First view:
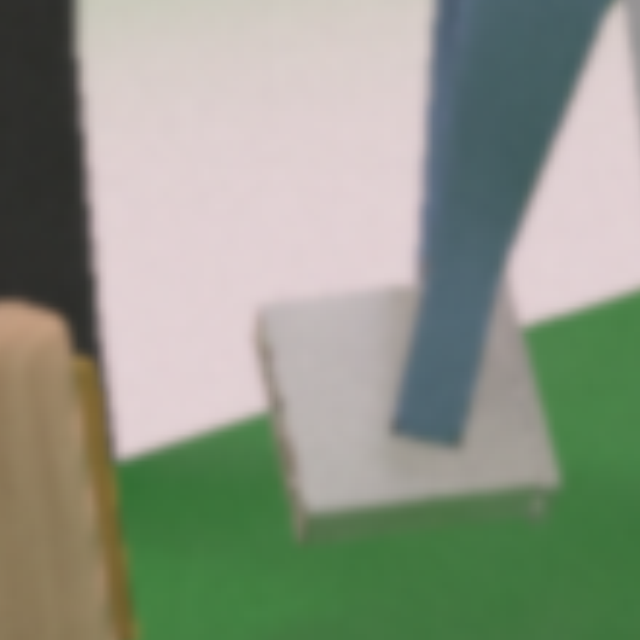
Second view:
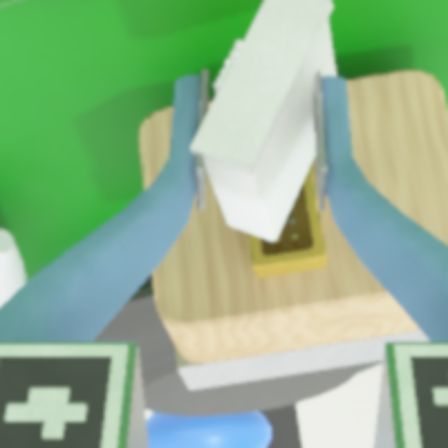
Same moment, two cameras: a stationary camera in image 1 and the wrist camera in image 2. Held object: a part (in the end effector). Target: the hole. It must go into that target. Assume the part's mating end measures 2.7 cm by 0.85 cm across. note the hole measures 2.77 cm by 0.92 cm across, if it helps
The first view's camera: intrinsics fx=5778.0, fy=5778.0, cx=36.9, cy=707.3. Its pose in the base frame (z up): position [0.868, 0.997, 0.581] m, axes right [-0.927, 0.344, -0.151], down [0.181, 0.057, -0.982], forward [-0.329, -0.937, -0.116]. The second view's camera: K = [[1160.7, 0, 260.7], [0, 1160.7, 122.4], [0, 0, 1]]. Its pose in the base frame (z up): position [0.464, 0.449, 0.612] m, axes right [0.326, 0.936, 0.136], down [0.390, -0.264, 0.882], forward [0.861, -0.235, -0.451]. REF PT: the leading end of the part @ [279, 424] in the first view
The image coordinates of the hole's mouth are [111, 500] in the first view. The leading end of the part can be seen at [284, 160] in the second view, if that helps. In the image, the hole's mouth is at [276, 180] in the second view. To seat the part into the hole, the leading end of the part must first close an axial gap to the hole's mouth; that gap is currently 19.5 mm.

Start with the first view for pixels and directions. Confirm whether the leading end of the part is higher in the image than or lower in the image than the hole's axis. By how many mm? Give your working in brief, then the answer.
Leading end at [279, 424], hole at [111, 500]
Gap along the axis ≈ 19.5 mm
Pushed straight in, it lands at [105, 452]
Its miss has a component of 47.8 px toward the top of the picture
Scale that way ≈ 9.08 px/mm
Offset = 47.8 / 9.08 = 5.3 mm
Final answer: Higher, 5.3 mm
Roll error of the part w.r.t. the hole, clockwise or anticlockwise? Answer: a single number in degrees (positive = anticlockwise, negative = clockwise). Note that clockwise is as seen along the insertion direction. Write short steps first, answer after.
Across its leading end, its midline runs from [255, 319] to [303, 532]
Matched to the hole, that would run from [265, 303] to [293, 545]
So it's rolled about 32° clockwise
Final answer: -32
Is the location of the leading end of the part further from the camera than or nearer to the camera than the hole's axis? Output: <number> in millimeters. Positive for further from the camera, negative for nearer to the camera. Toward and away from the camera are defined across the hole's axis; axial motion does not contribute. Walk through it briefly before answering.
The first view: leading end at [279, 424], hole at [111, 500]
The second view: leading end at [284, 160], hole at [276, 180]
Let g be the gap along the axis, d the offset away from the first view's camera, and s the offset downward in the first view
s ≈ -5.3 mm
In the first view it looks 19.6 mm out along the axis: 1.0 g - 0.1 d = 19.6
In the second view it looks 1.7 mm across the axis (right is positive): -1.0 d + 0.09 s = 1.7
Solving: g = 19.4 mm, d = -2.2 mm
Final answer: -2.2
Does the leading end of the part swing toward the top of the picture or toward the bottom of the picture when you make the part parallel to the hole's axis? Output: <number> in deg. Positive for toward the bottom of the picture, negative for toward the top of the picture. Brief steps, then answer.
Leading end at [279, 424]
20 mm back along its center line: [455, 401]
If it were straight, that would be at [456, 396]
The difference has a component of 4.8 px toward the bottom of the picture
At about 9.05 px/mm, that's 4.8 / 9.05 = 0.5 mm
Its back end leans asin(0.5 / 20) = 1° that way, so its leading end points toward the top of the picture
Final answer: 1
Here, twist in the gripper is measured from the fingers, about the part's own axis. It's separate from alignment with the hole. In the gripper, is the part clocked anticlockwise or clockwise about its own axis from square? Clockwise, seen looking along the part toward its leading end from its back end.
Clockwise
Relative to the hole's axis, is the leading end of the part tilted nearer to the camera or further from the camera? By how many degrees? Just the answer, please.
Nearer, 3°
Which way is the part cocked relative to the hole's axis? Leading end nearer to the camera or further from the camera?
Nearer
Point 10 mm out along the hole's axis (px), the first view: [200, 485]
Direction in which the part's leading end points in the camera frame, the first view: [-0.98, 0.14, -0.13]
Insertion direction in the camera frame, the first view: [-0.98, 0.16, -0.08]
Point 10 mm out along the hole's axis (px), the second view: [273, 156]
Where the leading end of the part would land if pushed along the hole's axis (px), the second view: [291, 206]
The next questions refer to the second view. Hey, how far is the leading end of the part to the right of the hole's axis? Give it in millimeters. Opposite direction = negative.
1.8
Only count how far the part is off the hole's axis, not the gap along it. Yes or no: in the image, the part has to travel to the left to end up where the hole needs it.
Yes
